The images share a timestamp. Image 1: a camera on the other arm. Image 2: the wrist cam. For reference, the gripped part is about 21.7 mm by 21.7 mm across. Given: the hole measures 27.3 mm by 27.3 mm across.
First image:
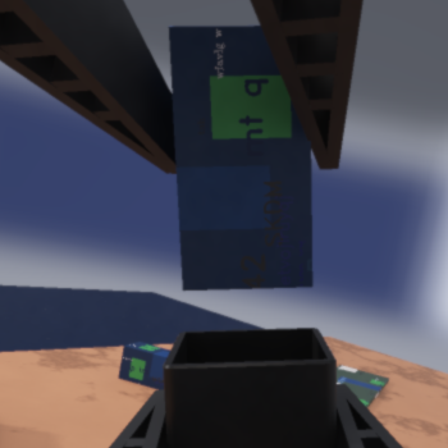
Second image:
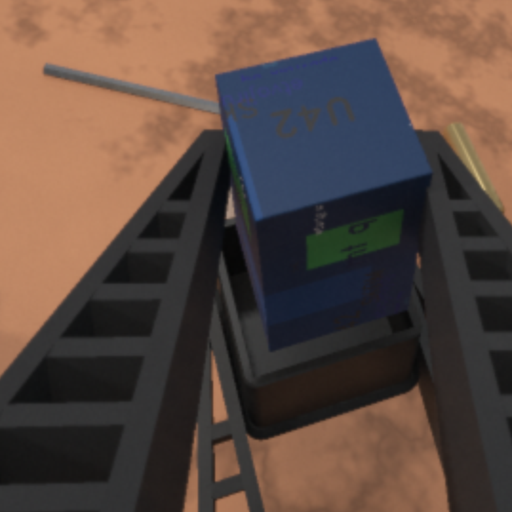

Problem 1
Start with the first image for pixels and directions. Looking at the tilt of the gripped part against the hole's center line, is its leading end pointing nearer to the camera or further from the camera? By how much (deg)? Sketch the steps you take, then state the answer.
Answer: If it were straight, the gripped part would be seen about 83° from end-on
It's seen about 83° from end-on
Its tail end leans 83 - 83 = 0°
Final answer: 0°
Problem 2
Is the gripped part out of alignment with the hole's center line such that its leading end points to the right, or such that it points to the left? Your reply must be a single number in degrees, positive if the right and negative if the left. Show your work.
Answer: Leading end at [247, 281]
30 mm back along its center line: [242, 109]
If it were straight, that would be at [242, 109]
The difference has a component of 0.4 px to the left
At about 5.75 px/mm, that's 0.4 / 5.75 = 0.1 mm
Its tail end leans asin(0.1 / 30) = 0° that way
Final answer: 0
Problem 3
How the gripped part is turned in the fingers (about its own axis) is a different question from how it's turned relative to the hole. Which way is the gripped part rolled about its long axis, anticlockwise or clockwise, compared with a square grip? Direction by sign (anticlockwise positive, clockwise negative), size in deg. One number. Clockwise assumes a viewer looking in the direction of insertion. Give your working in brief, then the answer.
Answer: Across its leading end, its midline runs from [188, 282] to [306, 279]
Square in the fingers, that would run from [192, 280] to [305, 281]
So it's rolled about 17° anticlockwise
Final answer: 17
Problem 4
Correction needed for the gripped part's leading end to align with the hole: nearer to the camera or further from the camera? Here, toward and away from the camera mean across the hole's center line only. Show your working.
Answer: The first image: leading end at [247, 281], hole at [249, 344]
The second image: leading end at [320, 267], hole at [312, 276]
Let g be the gap along the axis, d the offset away from the first image's camera, and s the offset to the right in the first image
s ≈ 0.0 mm
In the first image it looks 11.6 mm out along the axis: 0.98 g + 0.22 d = 11.6
In the second image it looks 1.5 mm out along the axis: 0.42 g + 0.88 d + 0.24 s = 1.5
Solving: g = 12.8 mm, d = -4.4 mm
Final answer: Further
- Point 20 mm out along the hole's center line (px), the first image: [246, 241]
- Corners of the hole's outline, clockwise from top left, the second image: [215, 229], [363, 189], [414, 327], [253, 377]
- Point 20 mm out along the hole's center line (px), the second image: [311, 220]
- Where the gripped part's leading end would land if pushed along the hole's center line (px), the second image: [319, 300]
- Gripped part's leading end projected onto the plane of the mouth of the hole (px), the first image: [249, 349]
